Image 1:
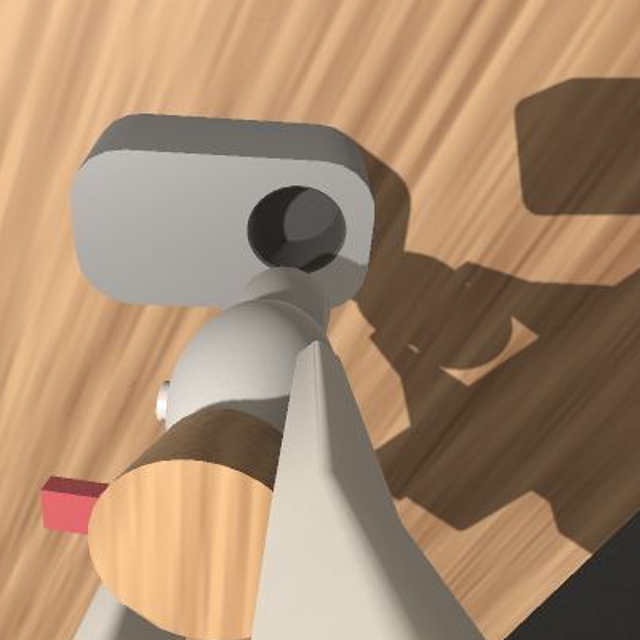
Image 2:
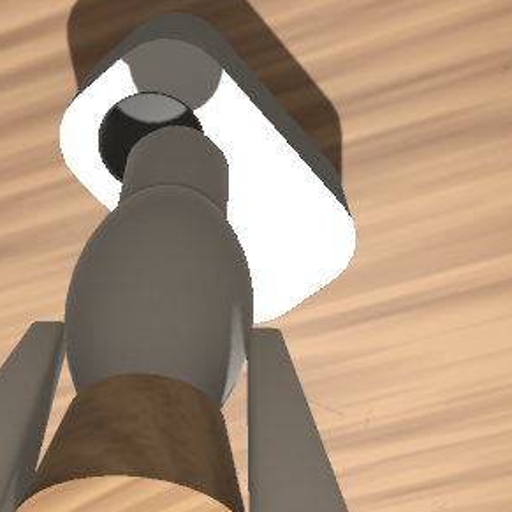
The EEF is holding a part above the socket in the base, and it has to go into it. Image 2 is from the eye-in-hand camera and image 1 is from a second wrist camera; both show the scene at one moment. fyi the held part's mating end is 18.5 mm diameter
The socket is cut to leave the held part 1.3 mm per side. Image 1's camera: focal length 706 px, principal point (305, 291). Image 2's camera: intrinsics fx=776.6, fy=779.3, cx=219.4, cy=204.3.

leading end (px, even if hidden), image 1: (287, 302)
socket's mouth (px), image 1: (296, 231)
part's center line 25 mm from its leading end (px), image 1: (267, 359)
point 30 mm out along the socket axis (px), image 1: (299, 304)
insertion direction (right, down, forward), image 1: [-0.03, -0.53, 0.85]
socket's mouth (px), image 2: (151, 144)
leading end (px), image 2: (178, 161)
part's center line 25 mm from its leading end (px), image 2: (167, 252)
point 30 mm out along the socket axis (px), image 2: (134, 208)
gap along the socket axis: 17.9 mm
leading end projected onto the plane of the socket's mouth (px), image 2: (184, 127)
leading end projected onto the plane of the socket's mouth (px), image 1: (287, 260)
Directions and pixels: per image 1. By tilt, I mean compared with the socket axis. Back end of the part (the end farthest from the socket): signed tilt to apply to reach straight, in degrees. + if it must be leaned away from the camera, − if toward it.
9°
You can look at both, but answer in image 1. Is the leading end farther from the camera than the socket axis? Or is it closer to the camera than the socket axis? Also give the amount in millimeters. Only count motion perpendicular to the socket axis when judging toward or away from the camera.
7.4 mm farther
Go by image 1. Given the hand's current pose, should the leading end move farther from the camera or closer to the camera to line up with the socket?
closer
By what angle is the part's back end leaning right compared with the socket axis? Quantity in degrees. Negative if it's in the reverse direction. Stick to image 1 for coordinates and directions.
-8
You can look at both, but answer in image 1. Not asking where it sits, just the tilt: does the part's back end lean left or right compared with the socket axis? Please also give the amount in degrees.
8 deg left
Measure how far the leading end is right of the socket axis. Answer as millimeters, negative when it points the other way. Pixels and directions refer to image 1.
-2.3
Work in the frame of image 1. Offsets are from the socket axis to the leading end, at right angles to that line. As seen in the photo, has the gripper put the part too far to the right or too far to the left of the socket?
It has put it too far to the left.
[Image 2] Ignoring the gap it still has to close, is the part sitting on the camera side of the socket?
Yes
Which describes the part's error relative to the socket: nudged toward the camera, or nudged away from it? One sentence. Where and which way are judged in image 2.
It's nudged toward the camera.
